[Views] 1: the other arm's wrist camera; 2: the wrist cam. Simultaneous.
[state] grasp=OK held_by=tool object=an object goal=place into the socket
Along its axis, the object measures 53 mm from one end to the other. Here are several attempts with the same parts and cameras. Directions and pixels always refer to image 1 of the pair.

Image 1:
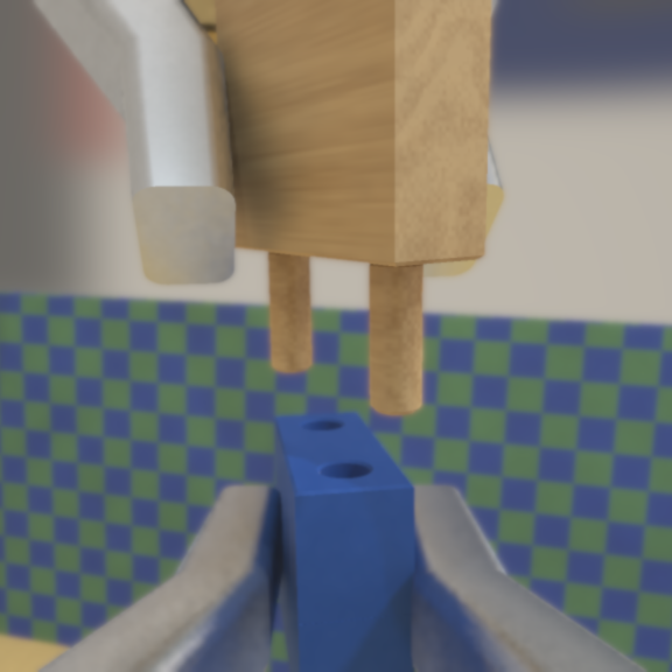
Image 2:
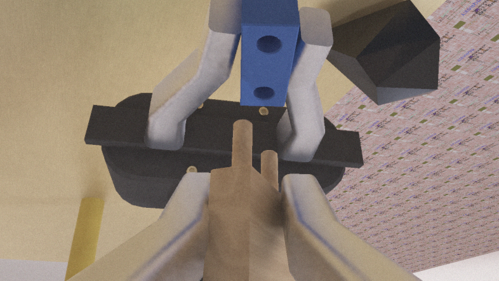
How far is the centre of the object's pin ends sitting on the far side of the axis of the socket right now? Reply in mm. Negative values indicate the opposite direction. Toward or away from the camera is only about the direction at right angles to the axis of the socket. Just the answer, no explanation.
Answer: -17.5

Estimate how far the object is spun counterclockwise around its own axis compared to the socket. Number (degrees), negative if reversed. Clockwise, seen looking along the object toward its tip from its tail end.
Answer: 24.1
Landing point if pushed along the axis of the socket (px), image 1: x=339, y=488

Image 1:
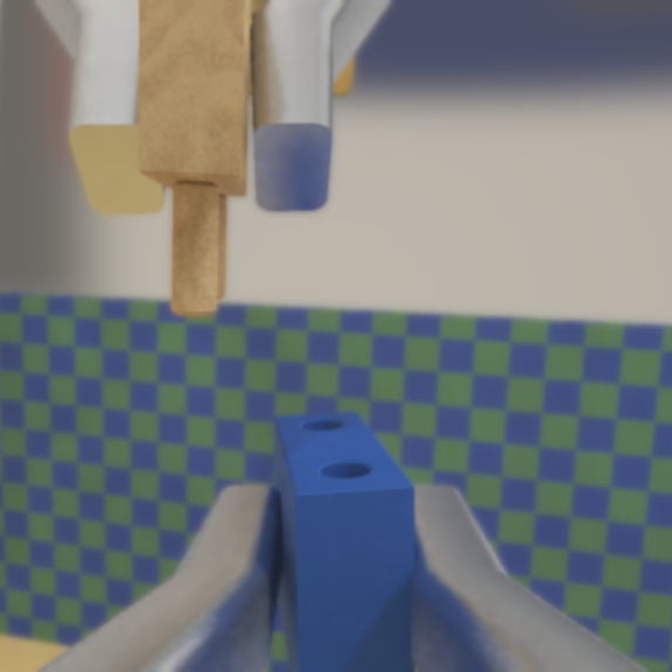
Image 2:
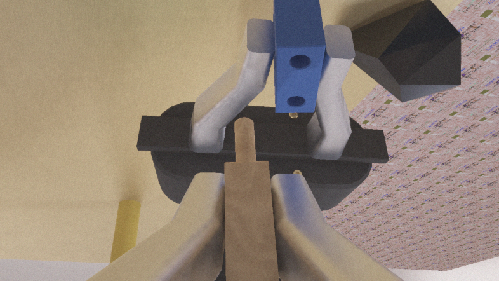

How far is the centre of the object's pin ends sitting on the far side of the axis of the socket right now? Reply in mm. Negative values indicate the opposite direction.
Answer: -1.6

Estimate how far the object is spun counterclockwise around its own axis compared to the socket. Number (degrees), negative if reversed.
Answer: -2.9
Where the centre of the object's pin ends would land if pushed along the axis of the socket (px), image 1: x=208, y=453

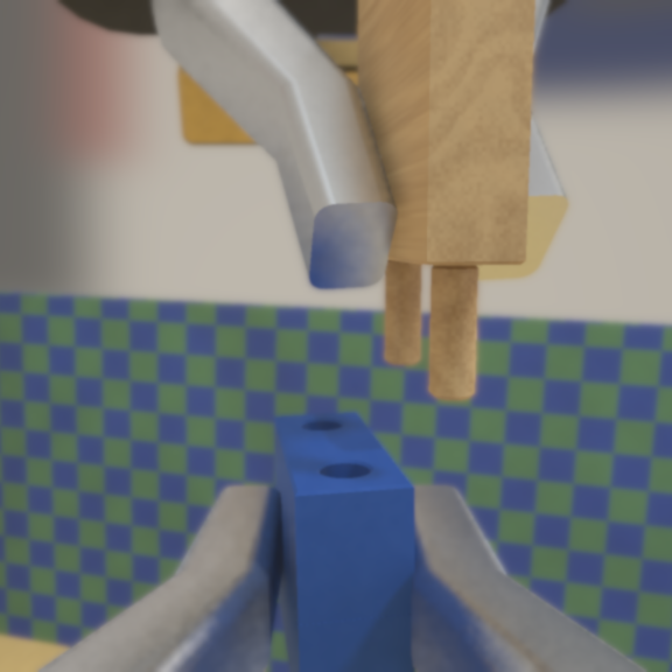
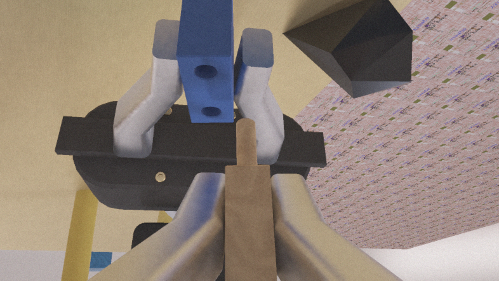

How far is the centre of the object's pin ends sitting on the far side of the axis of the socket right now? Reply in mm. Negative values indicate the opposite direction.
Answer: -5.8

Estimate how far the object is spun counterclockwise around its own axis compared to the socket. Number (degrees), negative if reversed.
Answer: 0.8
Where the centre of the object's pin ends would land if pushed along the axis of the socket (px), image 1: x=424, y=457

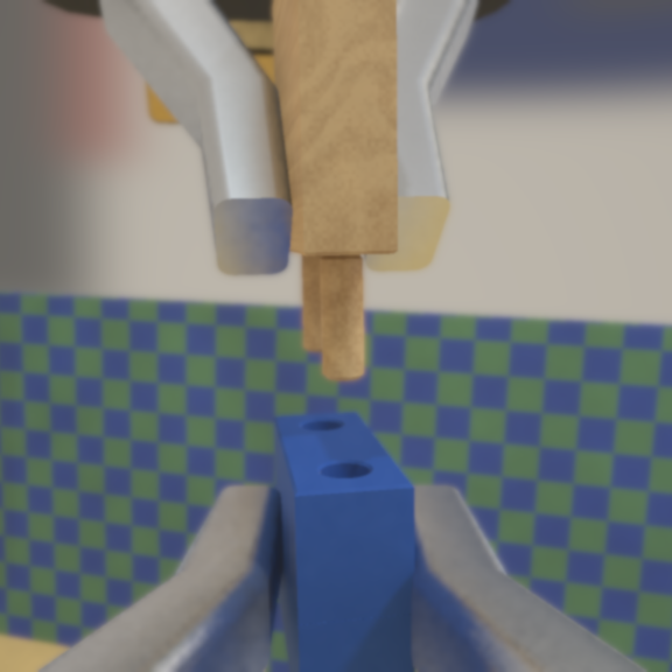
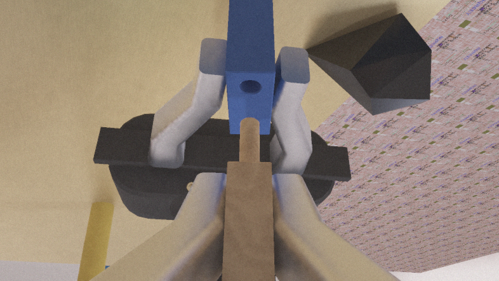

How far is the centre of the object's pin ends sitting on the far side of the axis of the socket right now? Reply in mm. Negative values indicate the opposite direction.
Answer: 0.0

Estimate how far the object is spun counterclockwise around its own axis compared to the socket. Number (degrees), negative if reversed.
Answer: 0.0
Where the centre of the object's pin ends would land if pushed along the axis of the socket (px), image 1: x=332, y=444

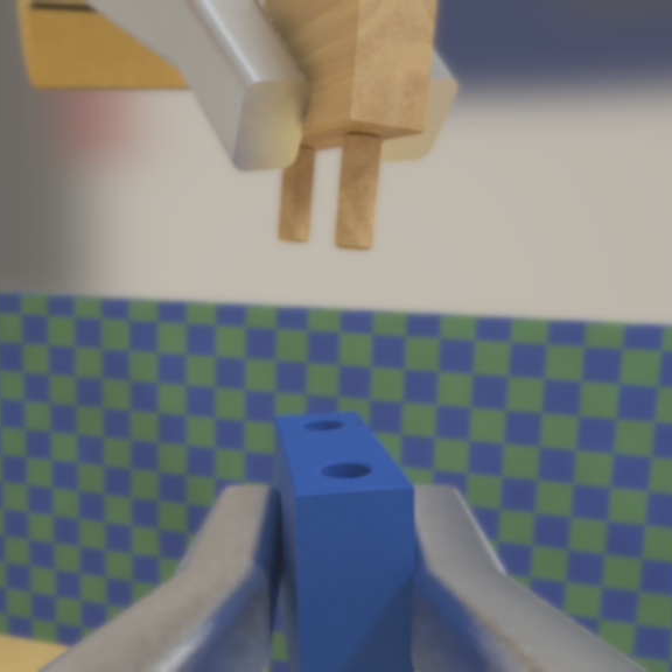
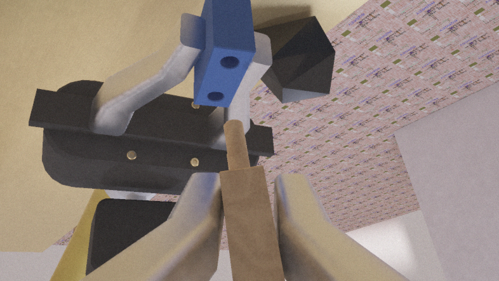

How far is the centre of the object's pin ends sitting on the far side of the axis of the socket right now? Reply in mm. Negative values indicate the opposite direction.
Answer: 9.8

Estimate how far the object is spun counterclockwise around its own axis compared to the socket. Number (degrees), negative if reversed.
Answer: 16.9
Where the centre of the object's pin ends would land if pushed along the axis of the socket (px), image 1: x=323, y=425

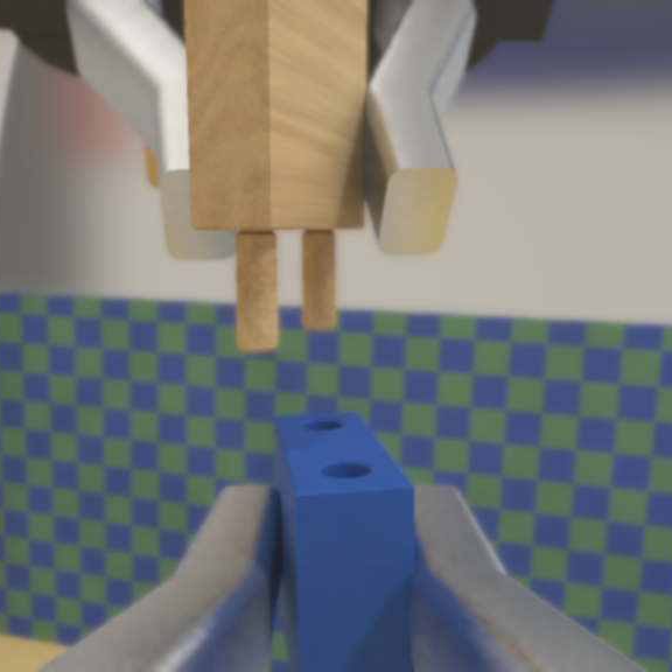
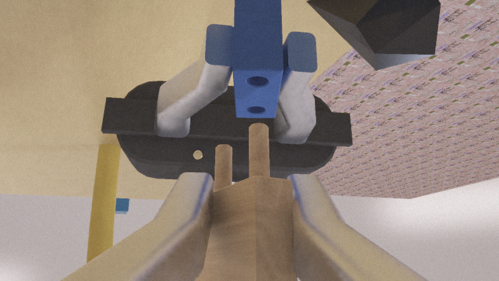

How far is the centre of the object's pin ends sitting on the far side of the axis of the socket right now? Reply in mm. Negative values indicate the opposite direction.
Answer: 3.7

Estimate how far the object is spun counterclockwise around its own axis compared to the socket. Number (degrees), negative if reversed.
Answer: -29.5
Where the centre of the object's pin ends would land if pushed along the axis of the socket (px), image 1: x=294, y=437
